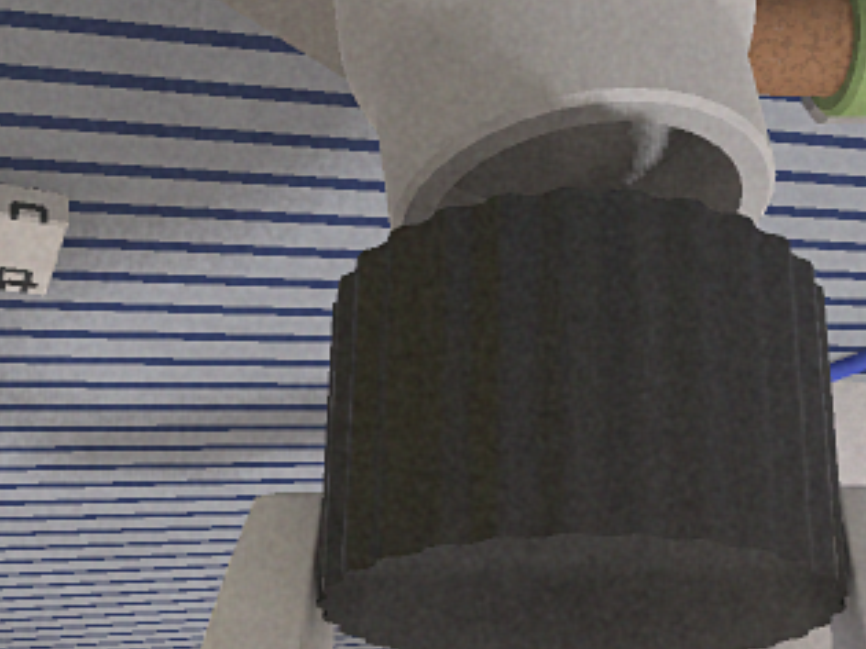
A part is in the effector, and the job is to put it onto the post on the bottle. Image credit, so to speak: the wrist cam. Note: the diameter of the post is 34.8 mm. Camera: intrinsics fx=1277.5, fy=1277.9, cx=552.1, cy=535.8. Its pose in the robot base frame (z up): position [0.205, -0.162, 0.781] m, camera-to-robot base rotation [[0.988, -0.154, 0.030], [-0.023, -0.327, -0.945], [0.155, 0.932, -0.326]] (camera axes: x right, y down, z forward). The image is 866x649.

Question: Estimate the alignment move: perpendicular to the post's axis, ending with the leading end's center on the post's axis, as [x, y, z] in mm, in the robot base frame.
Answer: [2.5, -2.4, 0.0]
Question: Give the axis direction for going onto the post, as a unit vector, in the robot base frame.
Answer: [0.00, 0.00, -1.00]
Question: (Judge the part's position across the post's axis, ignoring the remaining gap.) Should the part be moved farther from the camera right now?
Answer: Yes
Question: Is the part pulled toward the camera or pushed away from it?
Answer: pulled
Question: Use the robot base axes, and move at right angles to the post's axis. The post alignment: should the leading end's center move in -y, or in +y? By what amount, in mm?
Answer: 2.4 mm -y
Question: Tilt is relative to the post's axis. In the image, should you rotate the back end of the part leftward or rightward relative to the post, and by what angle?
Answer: Rightward, 8.7°
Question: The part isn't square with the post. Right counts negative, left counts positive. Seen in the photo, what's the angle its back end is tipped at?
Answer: 8.7°
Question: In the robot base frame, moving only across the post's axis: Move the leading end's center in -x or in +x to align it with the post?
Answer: +x
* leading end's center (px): (577, 324)
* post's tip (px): (585, 224)
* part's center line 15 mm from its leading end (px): (579, 490)
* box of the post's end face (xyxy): [400, 101, 769, 318]
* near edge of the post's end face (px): (566, 108)
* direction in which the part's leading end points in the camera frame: [0.00, -0.95, 0.31]
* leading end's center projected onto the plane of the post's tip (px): (557, 213)
